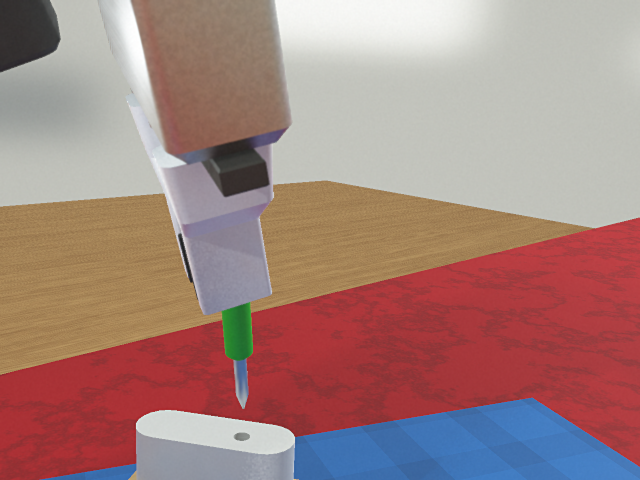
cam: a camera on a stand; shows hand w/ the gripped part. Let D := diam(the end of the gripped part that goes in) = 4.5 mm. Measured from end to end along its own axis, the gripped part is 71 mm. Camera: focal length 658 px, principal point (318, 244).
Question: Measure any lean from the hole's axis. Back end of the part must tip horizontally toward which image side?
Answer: Right

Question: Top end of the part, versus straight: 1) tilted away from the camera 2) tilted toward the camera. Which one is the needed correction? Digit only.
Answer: 1
